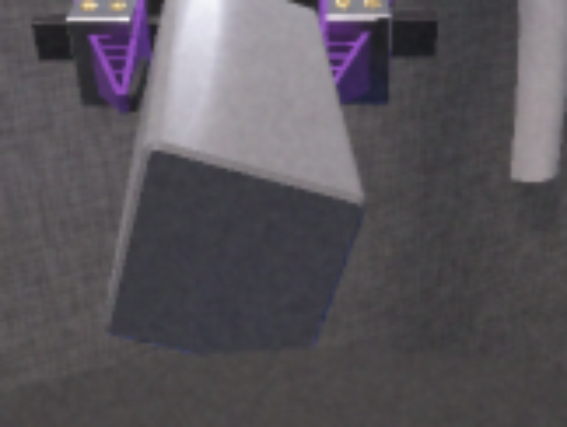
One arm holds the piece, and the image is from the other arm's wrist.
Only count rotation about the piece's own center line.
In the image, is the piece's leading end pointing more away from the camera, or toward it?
toward

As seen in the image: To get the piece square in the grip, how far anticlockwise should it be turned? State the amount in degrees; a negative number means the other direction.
+19
